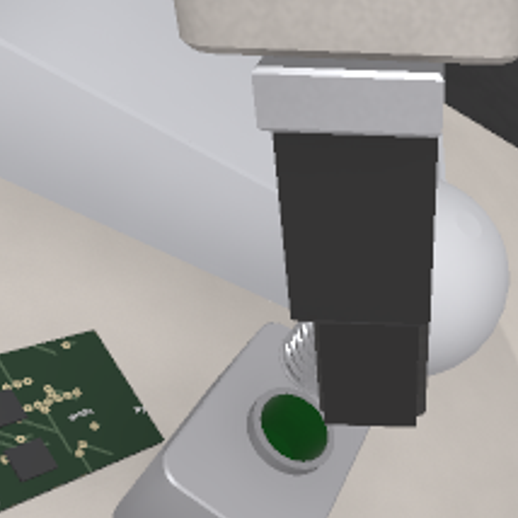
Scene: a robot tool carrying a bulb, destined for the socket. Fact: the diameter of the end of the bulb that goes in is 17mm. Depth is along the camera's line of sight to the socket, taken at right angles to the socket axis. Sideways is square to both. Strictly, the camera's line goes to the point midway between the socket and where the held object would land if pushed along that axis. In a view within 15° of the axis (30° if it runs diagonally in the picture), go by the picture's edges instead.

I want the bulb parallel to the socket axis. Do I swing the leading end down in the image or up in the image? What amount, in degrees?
Down, 3 deg
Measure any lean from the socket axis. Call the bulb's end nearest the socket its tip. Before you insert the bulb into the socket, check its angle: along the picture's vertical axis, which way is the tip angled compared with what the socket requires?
Up
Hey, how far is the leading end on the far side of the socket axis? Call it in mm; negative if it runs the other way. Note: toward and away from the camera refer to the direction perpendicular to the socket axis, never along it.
-2.8
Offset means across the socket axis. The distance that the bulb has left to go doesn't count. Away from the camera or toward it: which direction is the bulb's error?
Toward the camera.
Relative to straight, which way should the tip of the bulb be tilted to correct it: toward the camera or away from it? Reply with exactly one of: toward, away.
toward
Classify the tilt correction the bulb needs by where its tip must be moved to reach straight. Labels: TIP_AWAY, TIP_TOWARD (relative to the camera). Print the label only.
TIP_TOWARD
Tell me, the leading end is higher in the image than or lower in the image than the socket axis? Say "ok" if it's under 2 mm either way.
Higher
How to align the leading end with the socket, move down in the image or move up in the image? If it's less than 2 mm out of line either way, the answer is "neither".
Down
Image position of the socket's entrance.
[295, 427]
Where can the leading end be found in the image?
[312, 361]
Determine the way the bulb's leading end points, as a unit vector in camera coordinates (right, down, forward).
[-0.57, 0.41, 0.71]
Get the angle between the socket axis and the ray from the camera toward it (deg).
42 deg
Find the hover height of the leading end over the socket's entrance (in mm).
22.0 mm
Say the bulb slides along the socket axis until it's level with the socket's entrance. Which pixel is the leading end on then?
[265, 409]
